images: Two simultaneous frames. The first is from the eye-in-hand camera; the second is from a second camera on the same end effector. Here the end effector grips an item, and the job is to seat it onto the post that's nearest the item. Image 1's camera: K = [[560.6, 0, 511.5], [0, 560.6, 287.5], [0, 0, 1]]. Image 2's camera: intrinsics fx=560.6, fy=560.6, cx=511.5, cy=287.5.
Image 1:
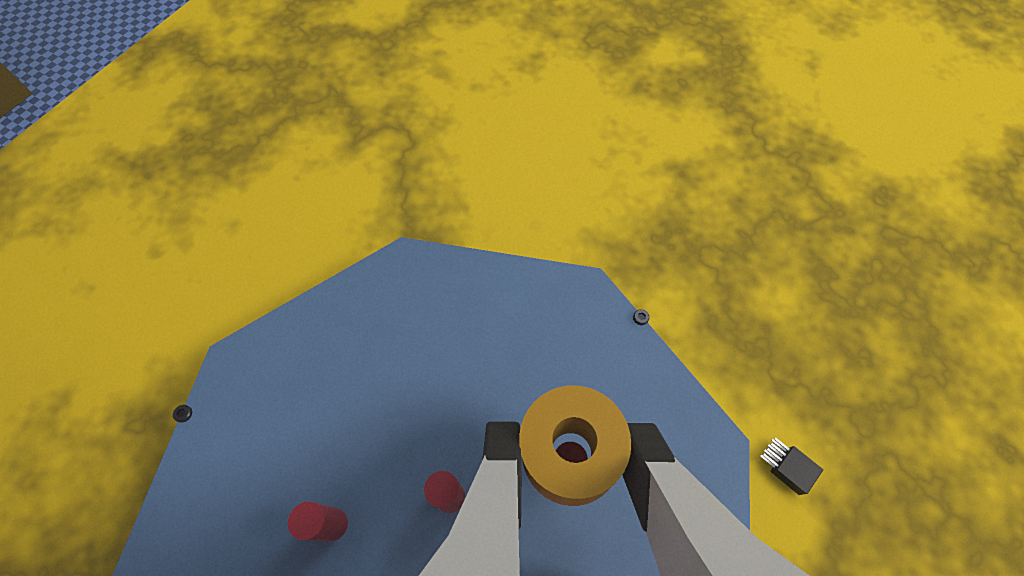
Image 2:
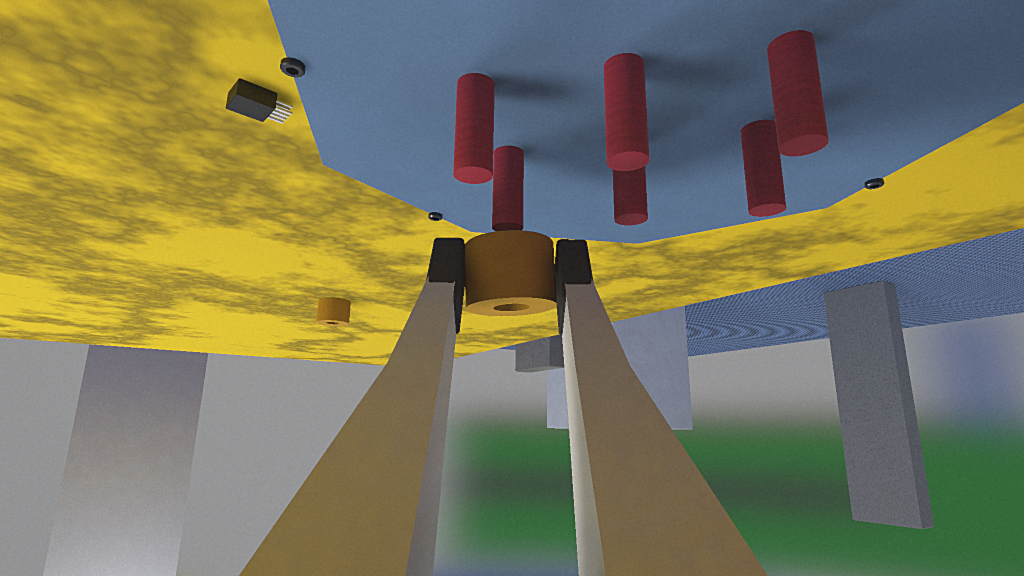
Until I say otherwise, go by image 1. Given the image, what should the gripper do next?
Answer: Swing the item's rear end 3° right, pivoting on its leading end. Shift the item 1 mm down in the image. Then guide it straight on.
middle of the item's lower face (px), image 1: (571, 453)
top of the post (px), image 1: (570, 458)
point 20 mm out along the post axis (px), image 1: (579, 446)
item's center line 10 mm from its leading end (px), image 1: (572, 446)
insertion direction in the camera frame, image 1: [-0.01, 0.42, 0.91]
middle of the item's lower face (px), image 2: (508, 244)
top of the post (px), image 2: (507, 228)
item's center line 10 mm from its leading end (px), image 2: (510, 276)
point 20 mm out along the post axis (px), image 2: (506, 291)
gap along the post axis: 5 mm
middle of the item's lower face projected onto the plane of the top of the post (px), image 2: (509, 228)
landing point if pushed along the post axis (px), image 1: (569, 456)
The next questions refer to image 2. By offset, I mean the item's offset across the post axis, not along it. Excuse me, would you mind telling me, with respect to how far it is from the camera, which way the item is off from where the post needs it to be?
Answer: Too far from the camera
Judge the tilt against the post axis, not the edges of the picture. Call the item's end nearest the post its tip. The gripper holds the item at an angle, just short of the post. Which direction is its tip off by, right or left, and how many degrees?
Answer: Left, 3 degrees
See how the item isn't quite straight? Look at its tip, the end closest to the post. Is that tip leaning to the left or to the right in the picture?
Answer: Left
